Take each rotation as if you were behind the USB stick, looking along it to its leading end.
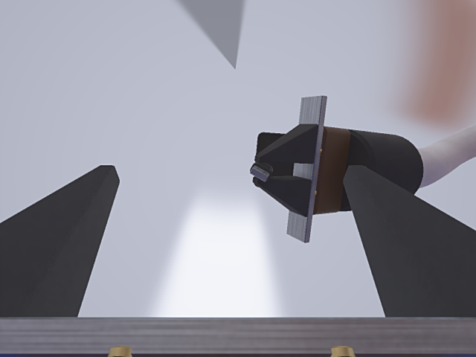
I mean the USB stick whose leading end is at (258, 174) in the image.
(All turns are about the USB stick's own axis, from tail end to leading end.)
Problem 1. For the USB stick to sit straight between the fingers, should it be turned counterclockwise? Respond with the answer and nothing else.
no
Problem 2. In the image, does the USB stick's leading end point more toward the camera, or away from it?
toward
